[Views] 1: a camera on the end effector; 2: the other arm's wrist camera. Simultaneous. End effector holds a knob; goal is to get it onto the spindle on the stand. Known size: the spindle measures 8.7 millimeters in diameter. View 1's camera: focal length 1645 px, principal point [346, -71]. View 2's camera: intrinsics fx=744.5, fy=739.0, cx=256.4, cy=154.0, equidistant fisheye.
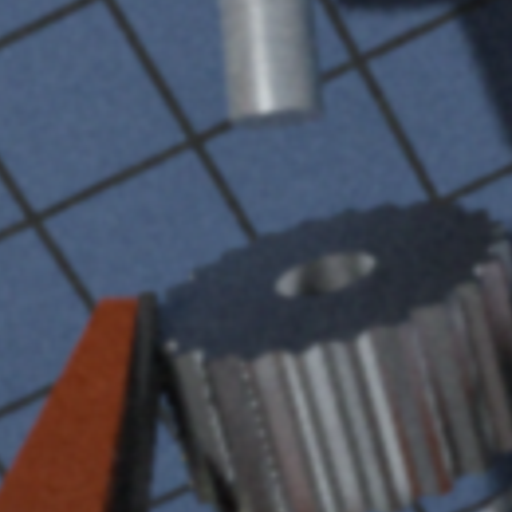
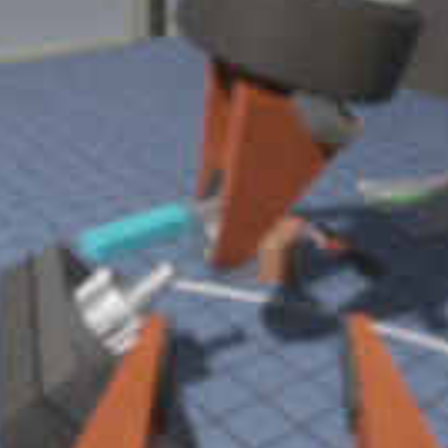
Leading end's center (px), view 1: [325, 274]
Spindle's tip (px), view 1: [277, 119]
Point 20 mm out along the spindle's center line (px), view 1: [299, 343]
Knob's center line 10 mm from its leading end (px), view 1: [352, 375]
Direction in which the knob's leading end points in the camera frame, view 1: [-0.25, -0.96, -0.15]
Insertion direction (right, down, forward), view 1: [-0.11, -0.95, 0.30]
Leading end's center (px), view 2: [205, 247]
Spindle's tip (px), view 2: [173, 269]
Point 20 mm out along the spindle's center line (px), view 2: [214, 236]
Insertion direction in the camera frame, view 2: [-0.77, 0.64, 0.00]
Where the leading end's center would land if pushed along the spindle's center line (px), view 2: [177, 270]
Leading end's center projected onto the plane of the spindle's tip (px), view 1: [309, 122]
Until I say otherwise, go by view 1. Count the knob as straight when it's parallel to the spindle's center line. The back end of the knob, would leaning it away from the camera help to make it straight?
No
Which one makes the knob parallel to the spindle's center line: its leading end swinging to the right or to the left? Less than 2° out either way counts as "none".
Right
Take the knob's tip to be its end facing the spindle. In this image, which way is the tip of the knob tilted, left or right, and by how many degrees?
Left, 9 degrees
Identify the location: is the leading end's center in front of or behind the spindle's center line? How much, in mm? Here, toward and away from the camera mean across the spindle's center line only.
3.0 mm behind
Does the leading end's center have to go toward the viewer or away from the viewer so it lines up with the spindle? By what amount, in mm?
3.0 mm toward
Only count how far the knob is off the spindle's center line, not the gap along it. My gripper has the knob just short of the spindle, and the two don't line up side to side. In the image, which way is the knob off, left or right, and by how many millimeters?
Right, 2.9 mm
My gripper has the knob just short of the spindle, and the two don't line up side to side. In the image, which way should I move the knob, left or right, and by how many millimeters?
Left, 2.9 mm
